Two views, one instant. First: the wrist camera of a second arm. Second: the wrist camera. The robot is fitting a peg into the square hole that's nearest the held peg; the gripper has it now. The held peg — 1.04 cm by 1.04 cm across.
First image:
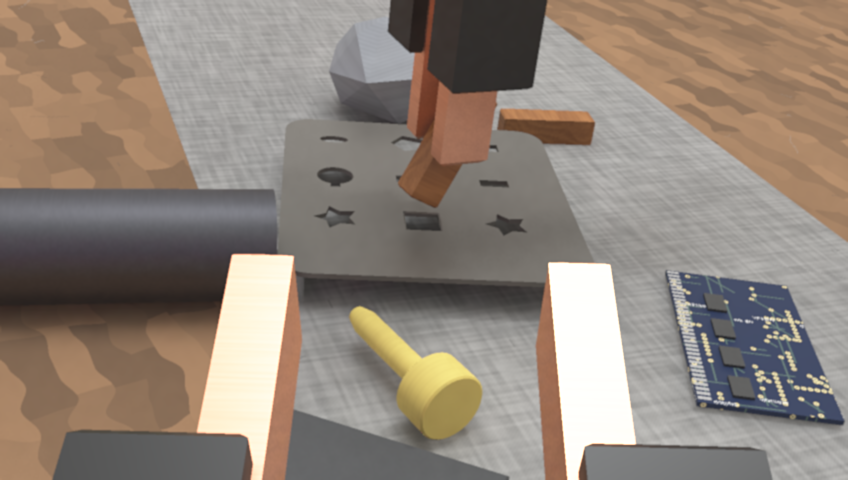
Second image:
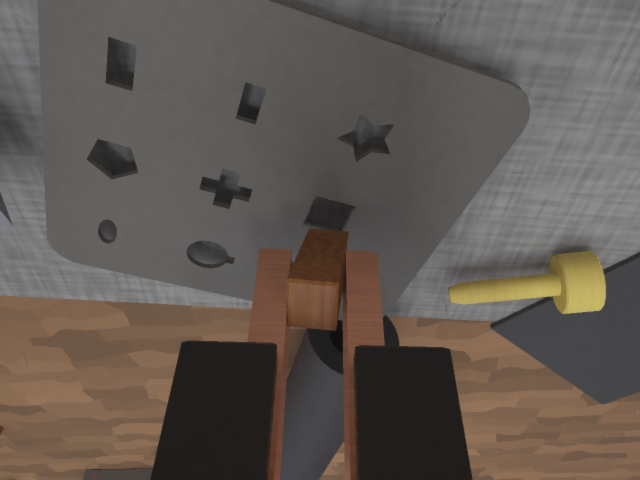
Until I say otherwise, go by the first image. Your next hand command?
Tilt the peg's back end 23 degrees to the left and 19 degrees toward the viewer, pivoting on its leading end. Turn it 18 degrees clockwise, as seen from its back end. Shift the peg 2.9 mm to the right and 1.3 mm away from the viewer. Then push it straight in.
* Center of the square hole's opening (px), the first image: (422, 221)
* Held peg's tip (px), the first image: (416, 196)
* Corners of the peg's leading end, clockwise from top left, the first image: (398, 186), (421, 196), (433, 207), (411, 197)
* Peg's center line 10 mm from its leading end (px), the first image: (432, 169)
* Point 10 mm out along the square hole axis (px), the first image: (426, 192)
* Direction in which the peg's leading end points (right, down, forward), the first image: [-0.50, 0.85, 0.17]
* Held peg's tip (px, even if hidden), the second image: (328, 248)
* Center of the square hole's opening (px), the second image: (329, 216)
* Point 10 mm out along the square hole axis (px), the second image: (328, 243)
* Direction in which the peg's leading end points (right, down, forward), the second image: [0.10, -0.29, 0.95]
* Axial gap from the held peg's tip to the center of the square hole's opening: 8.9 mm
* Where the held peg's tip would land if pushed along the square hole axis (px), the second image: (328, 224)
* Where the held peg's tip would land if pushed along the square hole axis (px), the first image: (413, 221)
